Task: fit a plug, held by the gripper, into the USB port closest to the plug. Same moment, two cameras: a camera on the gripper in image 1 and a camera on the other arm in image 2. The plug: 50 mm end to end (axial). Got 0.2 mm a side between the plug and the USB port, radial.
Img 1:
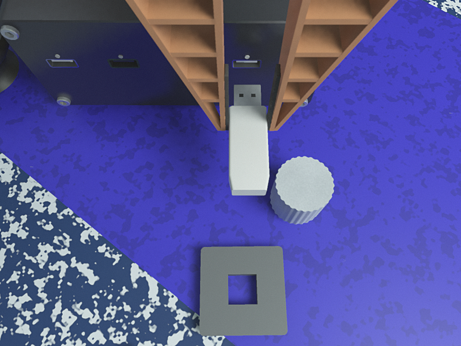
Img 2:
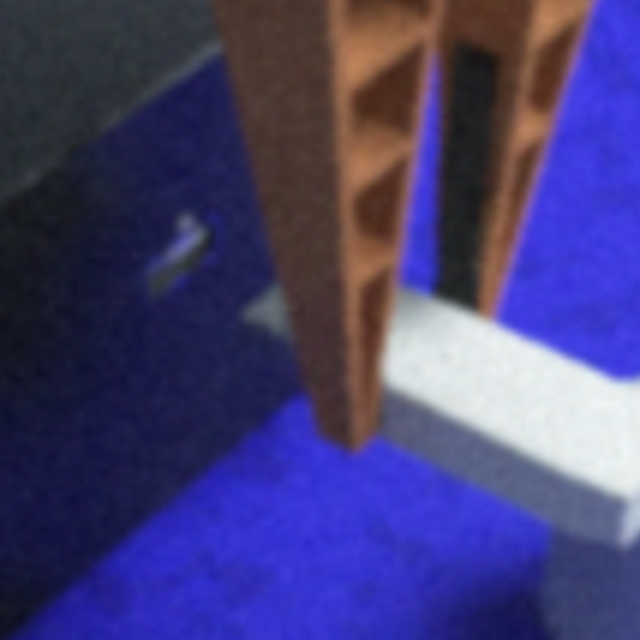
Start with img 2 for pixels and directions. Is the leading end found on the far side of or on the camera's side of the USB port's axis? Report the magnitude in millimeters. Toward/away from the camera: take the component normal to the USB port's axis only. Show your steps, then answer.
Img 2: leading end at (272, 303), USB port at (182, 260)
Img 1: leading end at (246, 87), USB port at (246, 64)
Let g be the gap along the axis, d the offset away from img 2's camera, and s the offset downward in img 2
s ≈ -0.1 mm
In img 2 it looks 11.1 mm out along the axis: 0.88 g + 0.48 d = 11.1
In img 1 it looks 0.0 mm across the axis (right is positive): 0.69 d - 0.73 s = 0.0
Solving: g = 12.7 mm, d = -0.1 mm
So: 0.1 mm to the camera's side
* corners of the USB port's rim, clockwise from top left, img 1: (233, 60), (260, 60), (259, 67), (233, 67)
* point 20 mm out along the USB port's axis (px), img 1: (247, 101)
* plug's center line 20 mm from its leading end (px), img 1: (247, 126)
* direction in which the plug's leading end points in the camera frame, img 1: [0.00, -0.93, 0.36]
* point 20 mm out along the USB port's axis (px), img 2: (325, 329)
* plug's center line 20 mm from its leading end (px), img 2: (420, 374)
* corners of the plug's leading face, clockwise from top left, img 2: (240, 313), (304, 261), (302, 293), (239, 345)
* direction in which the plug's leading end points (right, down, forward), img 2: [-0.79, -0.37, 0.49]
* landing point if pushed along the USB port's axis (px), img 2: (182, 259)
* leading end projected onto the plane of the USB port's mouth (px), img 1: (246, 63)
